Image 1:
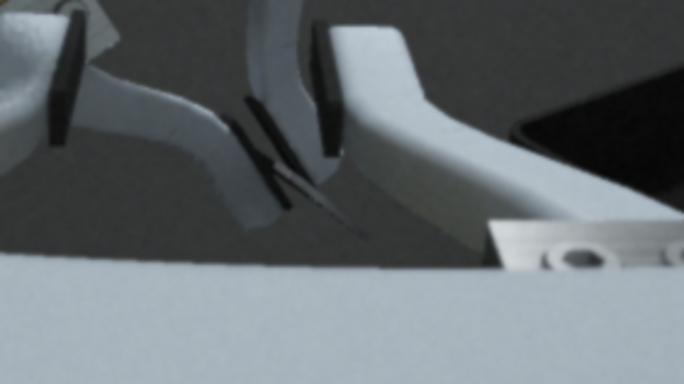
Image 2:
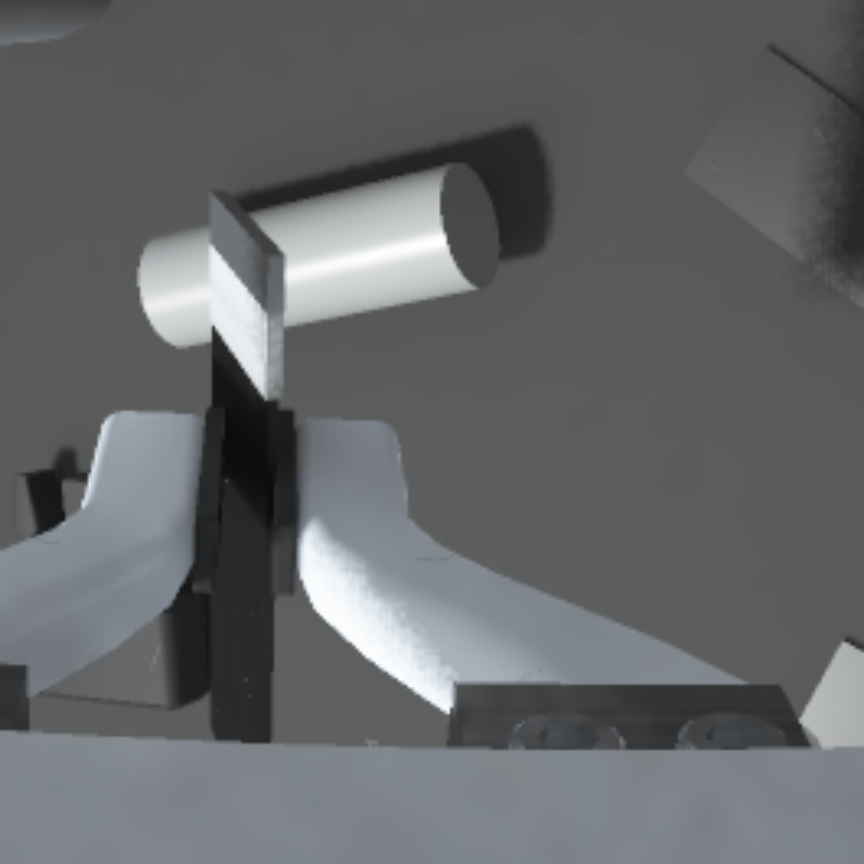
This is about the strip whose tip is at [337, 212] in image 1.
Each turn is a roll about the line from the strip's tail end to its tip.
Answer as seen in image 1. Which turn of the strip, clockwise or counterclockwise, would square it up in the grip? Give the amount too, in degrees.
clockwise, 14°
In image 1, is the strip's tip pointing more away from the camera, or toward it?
toward
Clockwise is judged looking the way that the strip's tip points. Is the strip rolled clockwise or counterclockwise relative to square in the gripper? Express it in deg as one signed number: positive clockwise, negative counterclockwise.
14
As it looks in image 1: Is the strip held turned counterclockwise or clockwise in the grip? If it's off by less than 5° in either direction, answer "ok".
counterclockwise
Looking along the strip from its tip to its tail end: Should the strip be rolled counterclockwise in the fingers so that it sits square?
no
